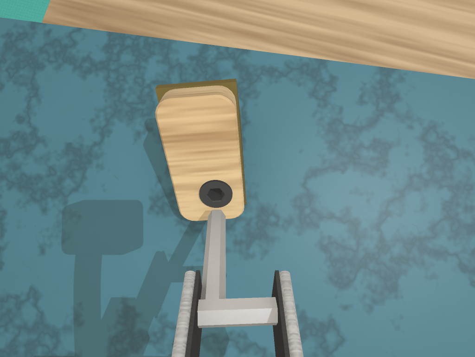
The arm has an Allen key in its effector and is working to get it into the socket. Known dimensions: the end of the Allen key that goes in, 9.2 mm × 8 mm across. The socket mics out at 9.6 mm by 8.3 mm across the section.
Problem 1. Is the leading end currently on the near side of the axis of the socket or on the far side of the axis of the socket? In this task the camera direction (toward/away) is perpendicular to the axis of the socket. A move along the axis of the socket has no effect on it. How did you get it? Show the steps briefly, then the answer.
Leading end at (216,215), socket at (215,195)
Gap along the axis ≈ 8.0 mm
Pushed straight in, it lands at (217,205)
Its miss has a component of 10.5 px to the far side
Scale that way ≈ 1.43 px/mm
Offset = 10.5 / 1.43 = 7.3 mm
Answer: far side

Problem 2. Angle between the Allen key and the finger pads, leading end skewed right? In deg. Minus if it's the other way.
-2

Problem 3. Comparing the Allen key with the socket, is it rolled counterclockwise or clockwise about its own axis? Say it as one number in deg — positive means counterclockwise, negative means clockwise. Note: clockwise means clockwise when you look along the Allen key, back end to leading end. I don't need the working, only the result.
-5

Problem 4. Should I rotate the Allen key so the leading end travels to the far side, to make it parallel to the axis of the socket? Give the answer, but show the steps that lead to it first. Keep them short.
Leading end at (216,215)
50 mm back along its center line: (213,286)
If it were straight, that would be at (210,302)
The difference has a component of 13.7 px to the near side
At about 1.55 px/mm, that's 13.7 / 1.55 = 8.8 mm
Its back end leans asin(8.8 / 50) = 10° that way, so its leading end points to the far side
Answer: no
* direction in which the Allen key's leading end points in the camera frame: [-0.04, -0.42, 0.91]
